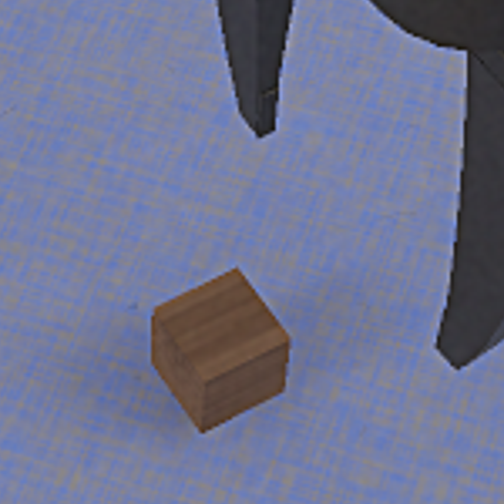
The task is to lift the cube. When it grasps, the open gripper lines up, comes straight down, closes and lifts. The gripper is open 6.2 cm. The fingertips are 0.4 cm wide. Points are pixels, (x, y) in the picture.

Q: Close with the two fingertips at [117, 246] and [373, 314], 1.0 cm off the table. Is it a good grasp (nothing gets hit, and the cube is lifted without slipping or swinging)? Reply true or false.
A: false
